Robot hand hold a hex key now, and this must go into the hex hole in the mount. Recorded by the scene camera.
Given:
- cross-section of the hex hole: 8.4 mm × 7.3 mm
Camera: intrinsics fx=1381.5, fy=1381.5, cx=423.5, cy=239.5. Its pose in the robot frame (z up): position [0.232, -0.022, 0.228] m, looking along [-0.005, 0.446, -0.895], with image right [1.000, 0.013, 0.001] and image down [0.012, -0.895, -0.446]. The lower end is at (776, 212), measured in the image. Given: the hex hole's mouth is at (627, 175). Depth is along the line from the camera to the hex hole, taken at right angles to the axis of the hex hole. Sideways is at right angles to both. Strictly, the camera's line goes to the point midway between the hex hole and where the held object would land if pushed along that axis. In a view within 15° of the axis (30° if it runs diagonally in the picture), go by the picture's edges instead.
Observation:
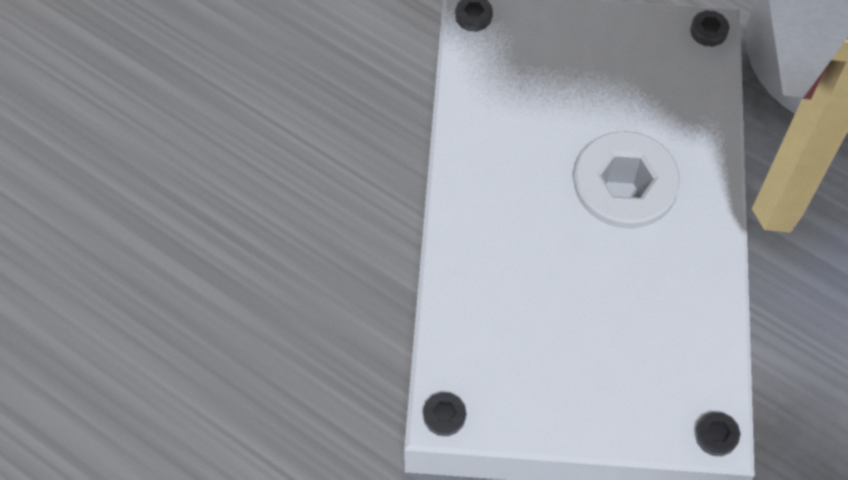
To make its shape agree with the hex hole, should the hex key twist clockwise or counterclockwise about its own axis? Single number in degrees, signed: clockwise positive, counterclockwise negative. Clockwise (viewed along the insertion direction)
-3
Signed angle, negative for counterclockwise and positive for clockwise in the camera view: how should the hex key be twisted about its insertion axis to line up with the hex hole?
-3°
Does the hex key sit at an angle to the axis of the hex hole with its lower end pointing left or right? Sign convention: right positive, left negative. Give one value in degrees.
0
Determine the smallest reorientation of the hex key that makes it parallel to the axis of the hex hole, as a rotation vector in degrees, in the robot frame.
[0, 0, 0]
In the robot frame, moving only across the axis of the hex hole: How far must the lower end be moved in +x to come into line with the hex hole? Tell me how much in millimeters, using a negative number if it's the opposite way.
-20.7
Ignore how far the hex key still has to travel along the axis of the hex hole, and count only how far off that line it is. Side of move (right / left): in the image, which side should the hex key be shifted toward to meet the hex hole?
Left
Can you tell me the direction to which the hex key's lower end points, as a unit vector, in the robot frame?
[0.00, 0.00, -1.00]
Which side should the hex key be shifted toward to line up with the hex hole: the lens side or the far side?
the far side
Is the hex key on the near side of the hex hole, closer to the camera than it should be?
Yes
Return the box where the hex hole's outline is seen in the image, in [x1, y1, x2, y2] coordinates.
[602, 154, 652, 195]
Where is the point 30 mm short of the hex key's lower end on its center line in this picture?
(829, 106)
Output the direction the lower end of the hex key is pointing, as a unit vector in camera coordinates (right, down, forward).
[0.00, 0.45, 0.90]
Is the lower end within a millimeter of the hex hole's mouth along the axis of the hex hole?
No
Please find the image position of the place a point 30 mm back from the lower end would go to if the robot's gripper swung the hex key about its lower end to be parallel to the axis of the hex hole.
(829, 106)
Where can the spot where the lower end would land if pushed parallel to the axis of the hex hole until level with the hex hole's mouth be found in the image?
(764, 237)
